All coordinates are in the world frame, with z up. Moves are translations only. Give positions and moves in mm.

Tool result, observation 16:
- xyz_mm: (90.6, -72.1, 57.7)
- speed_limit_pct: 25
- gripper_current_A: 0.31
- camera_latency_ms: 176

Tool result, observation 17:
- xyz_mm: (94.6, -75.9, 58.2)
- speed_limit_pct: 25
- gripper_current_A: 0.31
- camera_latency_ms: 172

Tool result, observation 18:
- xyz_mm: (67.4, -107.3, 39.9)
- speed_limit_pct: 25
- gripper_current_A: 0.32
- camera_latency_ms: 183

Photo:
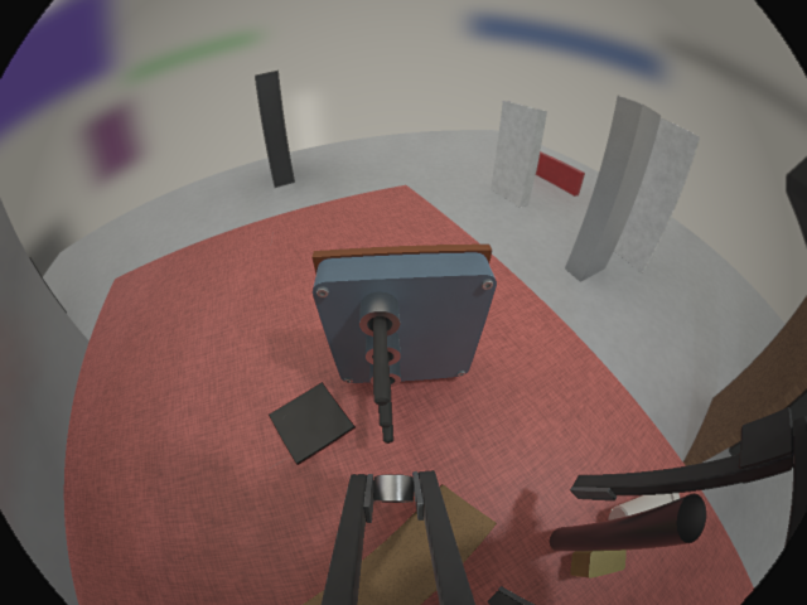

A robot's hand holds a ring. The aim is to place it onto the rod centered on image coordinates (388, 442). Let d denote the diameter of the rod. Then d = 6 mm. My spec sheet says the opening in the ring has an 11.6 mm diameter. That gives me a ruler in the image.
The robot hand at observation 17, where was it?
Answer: (94.6, -75.9, 58.2)
